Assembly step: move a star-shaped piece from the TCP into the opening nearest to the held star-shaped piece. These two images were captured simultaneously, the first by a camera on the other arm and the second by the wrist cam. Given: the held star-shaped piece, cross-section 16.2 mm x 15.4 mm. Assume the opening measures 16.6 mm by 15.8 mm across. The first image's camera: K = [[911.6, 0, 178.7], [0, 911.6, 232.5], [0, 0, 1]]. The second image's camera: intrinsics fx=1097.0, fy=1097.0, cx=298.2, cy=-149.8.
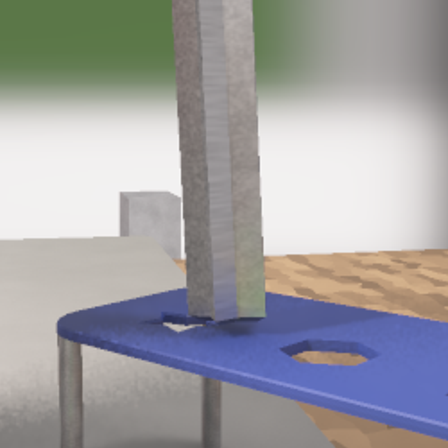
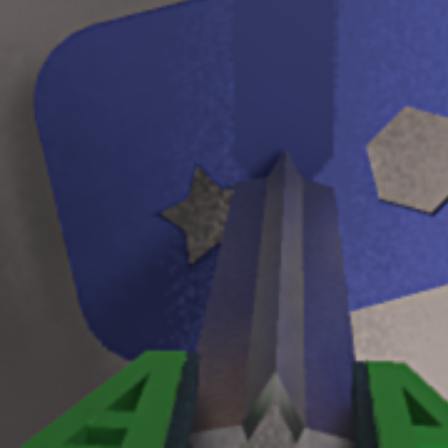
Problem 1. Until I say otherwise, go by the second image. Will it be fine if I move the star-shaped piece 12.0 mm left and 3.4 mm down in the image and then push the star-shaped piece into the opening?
No. Tilt the star-shaped piece's tail end 4 degrees right, pivoting on its tip. Roll it 17 degrees counterclockwise, as seen from its tail end. Then make that move, and push it straight in.
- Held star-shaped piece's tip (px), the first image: x=231, y=318
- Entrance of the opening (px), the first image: x=183, y=320
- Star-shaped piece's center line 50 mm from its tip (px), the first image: x=219, y=63
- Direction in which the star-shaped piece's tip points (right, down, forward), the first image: [0.05, 0.99, 0.09]
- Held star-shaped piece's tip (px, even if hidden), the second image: x=283, y=199
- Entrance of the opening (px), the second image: x=210, y=218
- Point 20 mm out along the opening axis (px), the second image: x=207, y=256
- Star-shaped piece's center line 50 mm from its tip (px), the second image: x=278, y=317
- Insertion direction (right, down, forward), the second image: [-0.07, 0.06, 1.00]
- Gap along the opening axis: 2.3 mm
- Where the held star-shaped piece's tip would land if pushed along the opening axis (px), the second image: x=283, y=195
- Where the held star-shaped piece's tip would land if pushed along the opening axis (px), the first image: x=231, y=330

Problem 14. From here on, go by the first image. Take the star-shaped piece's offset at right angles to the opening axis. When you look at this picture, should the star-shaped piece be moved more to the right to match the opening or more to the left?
left

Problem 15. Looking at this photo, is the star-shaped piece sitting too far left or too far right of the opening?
It's sitting too far right.
